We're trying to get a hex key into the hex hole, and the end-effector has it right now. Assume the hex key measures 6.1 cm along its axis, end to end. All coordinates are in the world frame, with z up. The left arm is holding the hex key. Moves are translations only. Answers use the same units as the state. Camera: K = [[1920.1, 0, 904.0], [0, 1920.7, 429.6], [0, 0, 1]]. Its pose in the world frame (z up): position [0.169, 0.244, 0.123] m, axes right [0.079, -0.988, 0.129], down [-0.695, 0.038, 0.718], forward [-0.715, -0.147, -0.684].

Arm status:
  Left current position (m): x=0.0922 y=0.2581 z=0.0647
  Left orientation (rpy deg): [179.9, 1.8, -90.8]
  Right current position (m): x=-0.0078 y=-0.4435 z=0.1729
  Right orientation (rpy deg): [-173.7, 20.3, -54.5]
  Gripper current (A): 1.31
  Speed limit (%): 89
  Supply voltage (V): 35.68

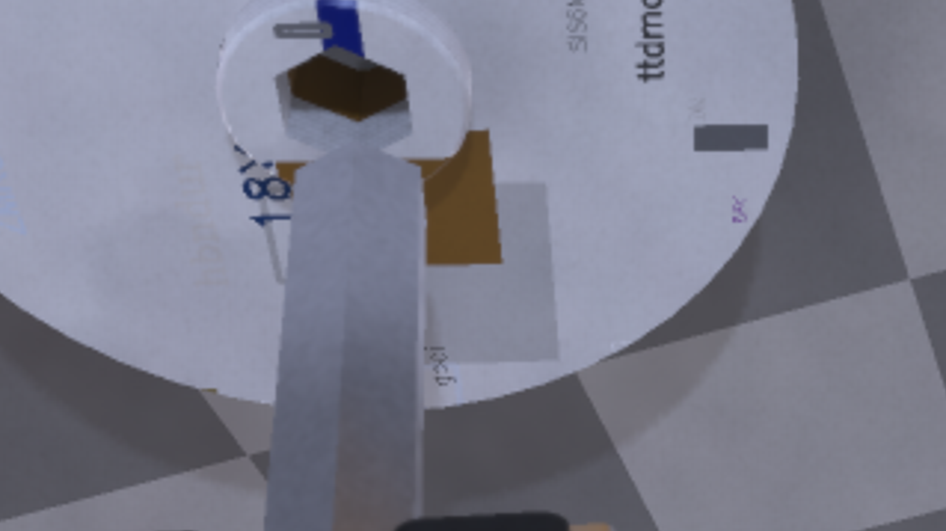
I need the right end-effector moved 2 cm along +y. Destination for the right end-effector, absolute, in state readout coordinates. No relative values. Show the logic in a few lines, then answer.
Now at x=-0.0078 y=-0.4435 z=0.1729
Move by x=0.0000 y=0.0200 z=0.0000
x: -0.0078 + 0.0000 = -0.0078
y: -0.4435 + 0.0200 = -0.4235
z: 0.1729 + 0.0000 = 0.1729
So: x=-0.0078 y=-0.4235 z=0.1729
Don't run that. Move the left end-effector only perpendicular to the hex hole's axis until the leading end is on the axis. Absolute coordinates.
x=0.0923 y=0.2597 z=0.0647
